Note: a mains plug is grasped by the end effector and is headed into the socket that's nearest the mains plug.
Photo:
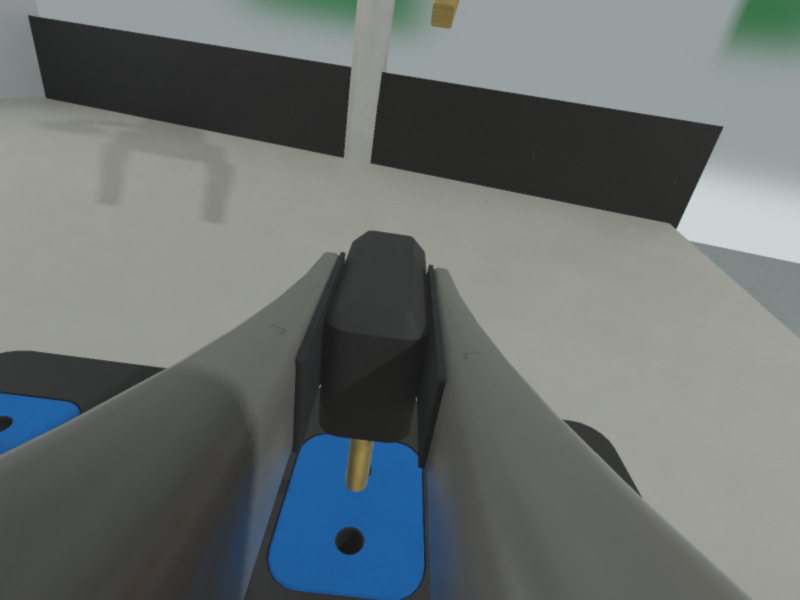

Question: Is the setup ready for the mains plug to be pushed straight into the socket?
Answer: Yes. It's lined up and straight, so slide it straight in.
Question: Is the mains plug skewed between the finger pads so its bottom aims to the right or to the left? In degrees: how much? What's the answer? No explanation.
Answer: 0.0°
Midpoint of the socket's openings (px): [355, 501]
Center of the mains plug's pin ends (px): [361, 446]
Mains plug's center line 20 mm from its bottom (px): [371, 372]
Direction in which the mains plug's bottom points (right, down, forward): [-0.14, 0.88, 0.45]
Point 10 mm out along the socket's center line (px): [359, 472]
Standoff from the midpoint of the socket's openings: 18.5 mm
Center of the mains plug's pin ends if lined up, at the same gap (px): [363, 445]
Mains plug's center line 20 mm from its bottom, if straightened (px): [371, 372]
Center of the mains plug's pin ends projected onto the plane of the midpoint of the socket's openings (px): [353, 503]
